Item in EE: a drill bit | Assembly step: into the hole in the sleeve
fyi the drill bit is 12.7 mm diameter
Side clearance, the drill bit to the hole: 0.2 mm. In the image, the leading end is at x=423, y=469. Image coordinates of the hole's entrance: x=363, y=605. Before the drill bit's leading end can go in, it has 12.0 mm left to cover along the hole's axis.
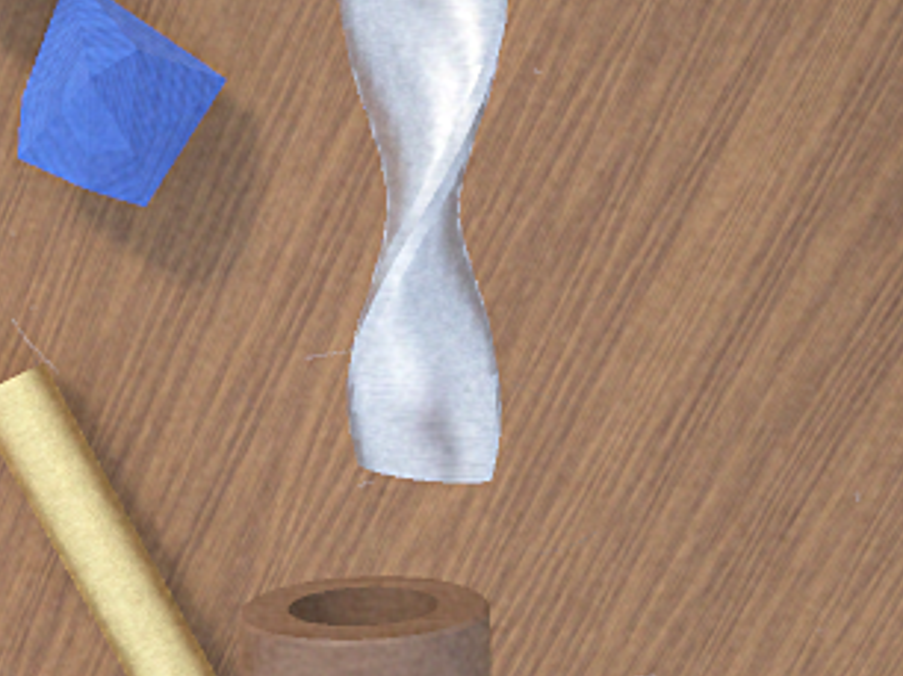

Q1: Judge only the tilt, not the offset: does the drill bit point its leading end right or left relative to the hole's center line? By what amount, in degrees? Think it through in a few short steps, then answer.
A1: Leading end at x=423, y=469
30 mm back along its center line: x=422, y=81
If it were straight, that would be at x=412, y=83
The difference has a component of 8.8 px right
At about 13.14 px/mm, that's 8.8 / 13.14 = 0.7 mm
Its rear end leans asin(0.7 / 30) = 1° that way, so its leading end points left
Answer: Left, 1°

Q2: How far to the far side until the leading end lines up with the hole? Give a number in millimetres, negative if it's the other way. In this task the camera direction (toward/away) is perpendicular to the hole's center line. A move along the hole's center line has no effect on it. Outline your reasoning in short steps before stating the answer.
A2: Leading end at x=423, y=469, hole at x=363, y=605
Gap along the axis ≈ 12.0 mm
Pushed straight in, it lands at x=427, y=609
Its miss has a component of 6.1 px to the near side
Scale that way ≈ 3.03 px/mm
Offset = 6.1 / 3.03 = 2.0 mm
Answer: 2.0

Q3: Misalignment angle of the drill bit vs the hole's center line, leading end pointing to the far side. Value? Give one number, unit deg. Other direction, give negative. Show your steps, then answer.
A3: If it were straight, the drill bit would be seen about 80° from end-on
It's seen about 74° from end-on
Its rear end leans 80 - 74 = 6° to the near side, so its leading end points to the far side
Answer: 6

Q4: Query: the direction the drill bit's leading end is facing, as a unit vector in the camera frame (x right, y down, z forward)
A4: [0.02, 0.92, 0.38]
